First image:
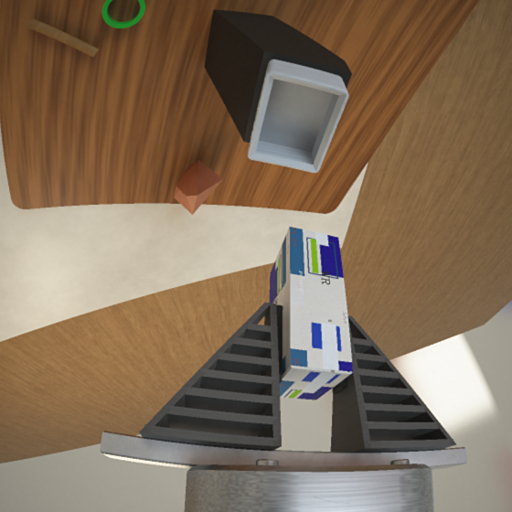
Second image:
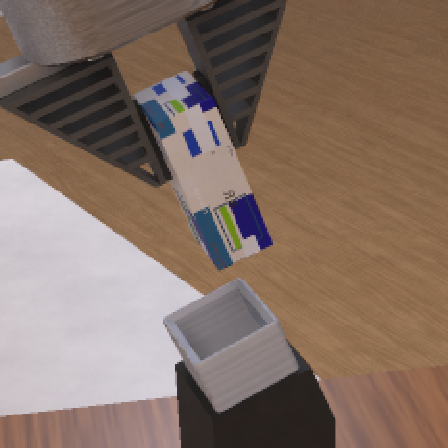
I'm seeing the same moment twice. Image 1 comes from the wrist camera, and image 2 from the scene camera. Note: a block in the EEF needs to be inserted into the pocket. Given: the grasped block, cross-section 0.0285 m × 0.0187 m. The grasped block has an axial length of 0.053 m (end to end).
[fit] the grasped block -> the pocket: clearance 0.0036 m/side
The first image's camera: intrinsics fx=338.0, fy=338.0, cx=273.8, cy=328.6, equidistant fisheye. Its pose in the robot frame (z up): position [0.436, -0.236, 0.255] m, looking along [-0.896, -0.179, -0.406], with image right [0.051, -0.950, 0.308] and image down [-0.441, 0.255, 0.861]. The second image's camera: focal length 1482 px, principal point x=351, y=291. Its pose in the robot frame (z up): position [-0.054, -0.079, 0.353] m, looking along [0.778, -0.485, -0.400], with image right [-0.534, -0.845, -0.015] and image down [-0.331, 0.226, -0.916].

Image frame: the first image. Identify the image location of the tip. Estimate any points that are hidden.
x=302, y=255
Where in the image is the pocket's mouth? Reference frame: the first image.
x=295, y=126
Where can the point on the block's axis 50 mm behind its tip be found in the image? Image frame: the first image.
x=305, y=377
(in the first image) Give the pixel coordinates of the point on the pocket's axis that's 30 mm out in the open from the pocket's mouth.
x=296, y=163
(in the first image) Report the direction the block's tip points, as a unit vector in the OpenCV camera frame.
[0.02, -0.88, 0.47]
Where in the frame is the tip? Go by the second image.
x=233, y=241
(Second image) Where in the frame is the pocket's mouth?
x=218, y=319
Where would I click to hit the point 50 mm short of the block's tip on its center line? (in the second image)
x=174, y=103
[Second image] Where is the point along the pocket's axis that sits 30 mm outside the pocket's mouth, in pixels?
x=184, y=248
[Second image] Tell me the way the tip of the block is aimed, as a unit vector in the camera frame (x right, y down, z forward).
[0.31, 0.80, 0.51]
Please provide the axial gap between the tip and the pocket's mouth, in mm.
40 mm
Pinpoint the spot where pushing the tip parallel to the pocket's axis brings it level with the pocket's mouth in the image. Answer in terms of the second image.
x=279, y=341
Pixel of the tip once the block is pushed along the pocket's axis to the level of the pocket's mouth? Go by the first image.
x=300, y=193
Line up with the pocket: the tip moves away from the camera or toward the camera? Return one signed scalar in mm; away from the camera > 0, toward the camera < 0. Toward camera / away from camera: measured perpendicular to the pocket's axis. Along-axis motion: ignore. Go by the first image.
-36
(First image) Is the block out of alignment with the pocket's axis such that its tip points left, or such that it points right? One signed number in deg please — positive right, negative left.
-1
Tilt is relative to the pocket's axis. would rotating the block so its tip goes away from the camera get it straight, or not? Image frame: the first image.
yes
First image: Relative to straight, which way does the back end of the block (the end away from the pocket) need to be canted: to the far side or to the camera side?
Camera side
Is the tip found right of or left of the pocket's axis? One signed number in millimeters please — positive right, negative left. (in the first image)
1
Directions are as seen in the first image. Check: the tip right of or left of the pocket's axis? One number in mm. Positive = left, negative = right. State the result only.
-1
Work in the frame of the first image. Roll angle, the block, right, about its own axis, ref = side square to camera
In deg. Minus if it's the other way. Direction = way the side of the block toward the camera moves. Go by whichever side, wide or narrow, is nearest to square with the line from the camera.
20
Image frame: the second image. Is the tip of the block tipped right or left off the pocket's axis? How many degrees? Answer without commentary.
left, 1°
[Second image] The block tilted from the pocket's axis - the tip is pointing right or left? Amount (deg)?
left, 1°
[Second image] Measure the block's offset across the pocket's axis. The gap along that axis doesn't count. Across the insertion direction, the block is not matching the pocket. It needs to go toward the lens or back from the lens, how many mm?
Back from the lens, 32 mm.
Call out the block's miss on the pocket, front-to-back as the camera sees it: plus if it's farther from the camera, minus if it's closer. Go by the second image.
-32 mm
